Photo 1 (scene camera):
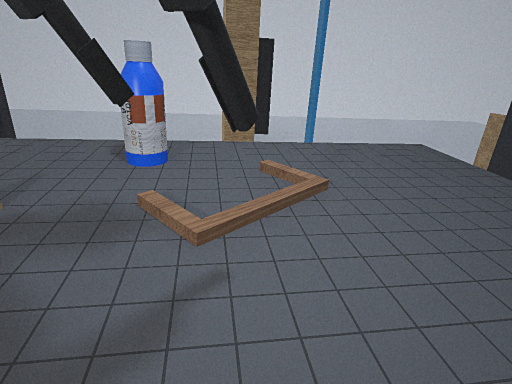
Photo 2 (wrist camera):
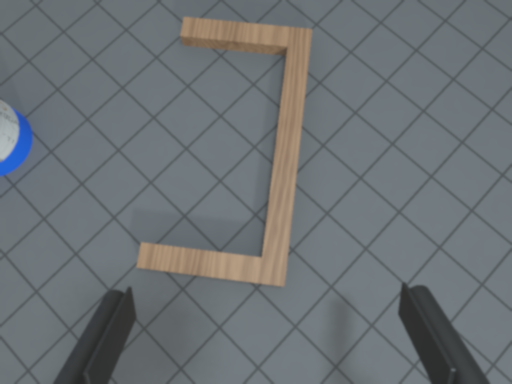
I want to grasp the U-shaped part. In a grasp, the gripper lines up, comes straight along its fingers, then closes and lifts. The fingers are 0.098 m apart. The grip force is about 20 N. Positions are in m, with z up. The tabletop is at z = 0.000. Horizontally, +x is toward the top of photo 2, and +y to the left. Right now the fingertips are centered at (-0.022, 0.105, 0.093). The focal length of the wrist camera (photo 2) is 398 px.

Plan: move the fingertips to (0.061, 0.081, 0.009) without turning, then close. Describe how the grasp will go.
It's held firmly, and lifts cleanly.
